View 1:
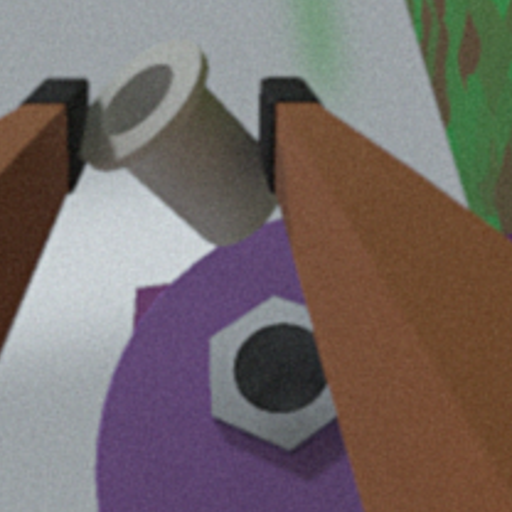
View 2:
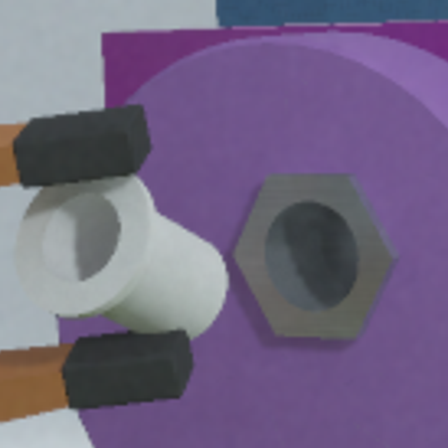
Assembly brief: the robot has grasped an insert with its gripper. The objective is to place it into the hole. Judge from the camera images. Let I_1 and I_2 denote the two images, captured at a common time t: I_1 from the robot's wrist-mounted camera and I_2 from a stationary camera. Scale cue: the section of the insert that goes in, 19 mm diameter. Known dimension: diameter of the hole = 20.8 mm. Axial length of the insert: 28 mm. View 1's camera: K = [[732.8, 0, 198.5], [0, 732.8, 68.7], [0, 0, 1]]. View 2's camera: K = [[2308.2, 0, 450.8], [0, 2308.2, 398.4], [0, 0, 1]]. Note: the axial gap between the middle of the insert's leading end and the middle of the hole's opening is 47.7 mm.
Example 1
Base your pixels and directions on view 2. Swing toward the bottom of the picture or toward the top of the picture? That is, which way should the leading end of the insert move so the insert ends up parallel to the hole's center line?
up
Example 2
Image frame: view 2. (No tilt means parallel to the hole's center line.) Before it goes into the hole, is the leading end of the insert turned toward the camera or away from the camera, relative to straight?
away
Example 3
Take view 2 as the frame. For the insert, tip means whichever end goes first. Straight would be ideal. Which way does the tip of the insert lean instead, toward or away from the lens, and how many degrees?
Away from the lens, 6°
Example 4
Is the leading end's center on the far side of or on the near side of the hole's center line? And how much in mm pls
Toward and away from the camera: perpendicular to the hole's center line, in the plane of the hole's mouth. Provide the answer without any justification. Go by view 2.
near side, 3.5 mm
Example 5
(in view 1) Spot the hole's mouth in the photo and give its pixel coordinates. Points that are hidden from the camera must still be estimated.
(281, 366)
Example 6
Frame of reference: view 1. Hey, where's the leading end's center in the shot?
(239, 199)
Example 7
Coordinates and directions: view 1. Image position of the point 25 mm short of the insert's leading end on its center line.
(150, 111)
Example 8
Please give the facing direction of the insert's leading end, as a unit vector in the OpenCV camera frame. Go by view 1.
[0.60, 0.65, 0.46]
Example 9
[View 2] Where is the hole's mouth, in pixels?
(311, 256)
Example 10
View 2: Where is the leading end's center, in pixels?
(178, 290)
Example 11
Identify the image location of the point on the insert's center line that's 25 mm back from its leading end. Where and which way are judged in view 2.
(93, 244)
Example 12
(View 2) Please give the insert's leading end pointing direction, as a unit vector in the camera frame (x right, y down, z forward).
[0.44, 0.26, 0.86]
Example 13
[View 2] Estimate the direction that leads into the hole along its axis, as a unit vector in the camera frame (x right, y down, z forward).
[0.48, -0.17, 0.86]
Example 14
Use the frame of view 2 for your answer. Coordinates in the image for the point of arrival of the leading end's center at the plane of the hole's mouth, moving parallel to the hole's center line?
(327, 256)
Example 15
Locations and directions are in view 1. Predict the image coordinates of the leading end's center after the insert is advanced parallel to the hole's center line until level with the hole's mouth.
(279, 351)
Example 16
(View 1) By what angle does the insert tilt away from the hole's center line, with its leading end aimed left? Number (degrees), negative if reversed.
-25
